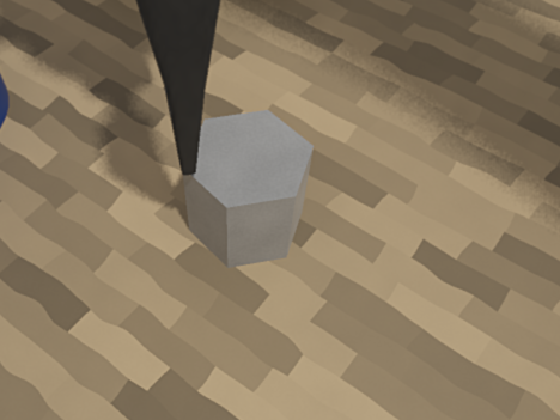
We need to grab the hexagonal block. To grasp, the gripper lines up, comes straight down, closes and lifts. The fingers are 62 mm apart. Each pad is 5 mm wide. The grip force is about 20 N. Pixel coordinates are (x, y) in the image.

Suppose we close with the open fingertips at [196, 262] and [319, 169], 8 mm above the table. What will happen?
It's held firmly, and lifts cleanly.
